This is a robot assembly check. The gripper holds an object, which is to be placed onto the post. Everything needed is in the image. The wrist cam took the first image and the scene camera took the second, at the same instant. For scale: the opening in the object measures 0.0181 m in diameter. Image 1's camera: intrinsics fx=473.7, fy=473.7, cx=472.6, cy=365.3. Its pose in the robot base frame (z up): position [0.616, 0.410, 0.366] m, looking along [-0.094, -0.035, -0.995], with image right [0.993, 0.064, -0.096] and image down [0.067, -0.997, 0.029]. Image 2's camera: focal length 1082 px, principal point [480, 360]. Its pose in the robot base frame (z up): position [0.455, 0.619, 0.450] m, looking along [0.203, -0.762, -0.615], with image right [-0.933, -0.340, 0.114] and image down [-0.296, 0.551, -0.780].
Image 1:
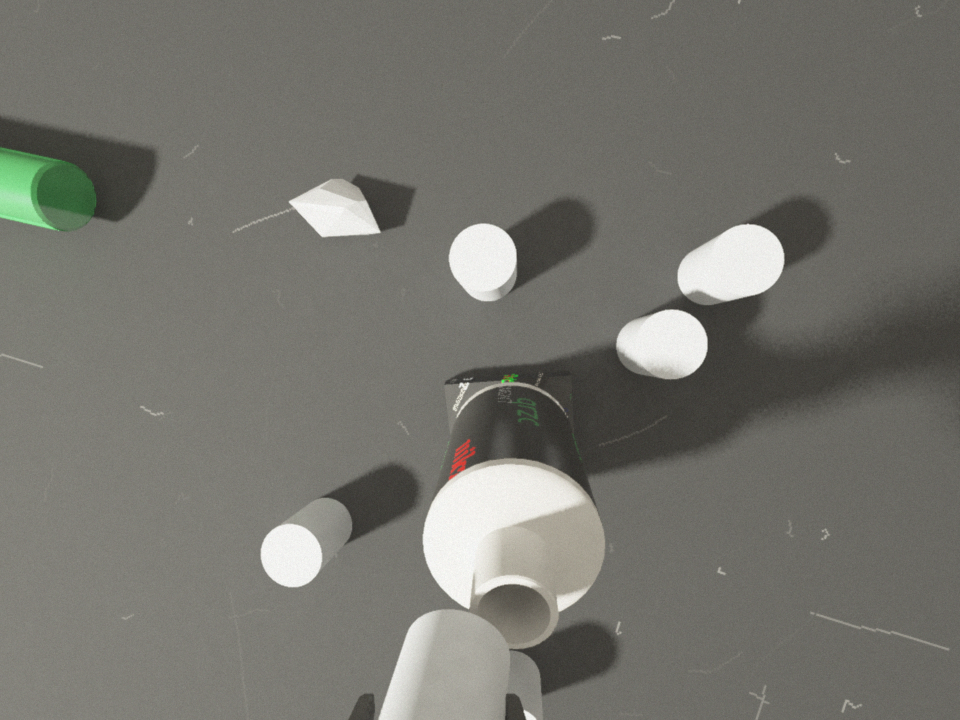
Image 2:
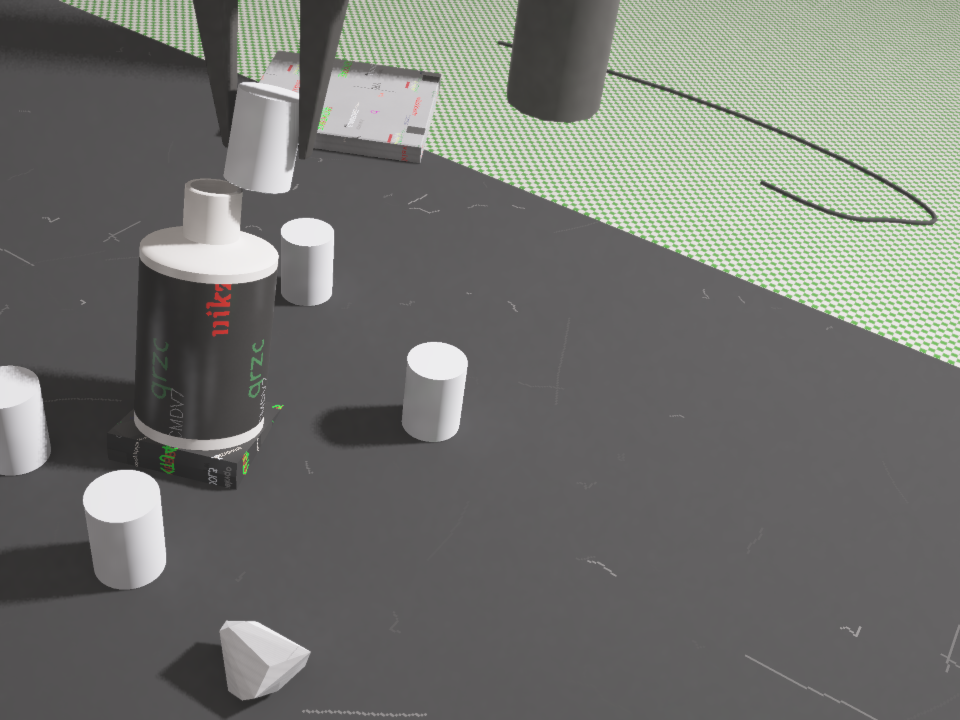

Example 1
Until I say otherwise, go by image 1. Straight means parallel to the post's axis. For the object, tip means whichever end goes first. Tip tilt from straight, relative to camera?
2.6° toward the camera.
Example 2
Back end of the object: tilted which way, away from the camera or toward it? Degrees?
Away from the camera, 2.6°
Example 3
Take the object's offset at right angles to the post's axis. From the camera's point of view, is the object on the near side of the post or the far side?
The far side.
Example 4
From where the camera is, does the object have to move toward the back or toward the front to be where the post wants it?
front
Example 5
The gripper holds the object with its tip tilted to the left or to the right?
The tip is tilted to the right.
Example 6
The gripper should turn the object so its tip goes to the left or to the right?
So the tip goes to the left.
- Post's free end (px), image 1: [513, 614]
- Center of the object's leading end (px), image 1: [457, 650]
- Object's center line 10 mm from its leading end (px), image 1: [447, 699]
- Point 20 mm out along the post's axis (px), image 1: [514, 713]
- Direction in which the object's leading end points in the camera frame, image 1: [0.15, -0.31, 0.94]
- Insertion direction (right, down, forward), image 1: [0.07, -0.27, 0.96]
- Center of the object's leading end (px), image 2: [256, 182]
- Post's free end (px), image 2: [214, 186]
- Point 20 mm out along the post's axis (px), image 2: [217, 123]
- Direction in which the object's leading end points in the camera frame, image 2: [-0.25, 0.89, 0.38]
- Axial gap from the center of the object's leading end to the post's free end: 2.2 mm
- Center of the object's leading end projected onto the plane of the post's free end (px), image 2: [256, 189]
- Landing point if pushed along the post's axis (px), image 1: [458, 641]
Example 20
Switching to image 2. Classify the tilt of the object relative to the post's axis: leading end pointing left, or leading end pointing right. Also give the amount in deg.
5.2° left
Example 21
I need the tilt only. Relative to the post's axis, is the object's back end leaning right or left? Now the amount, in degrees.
5.2° right
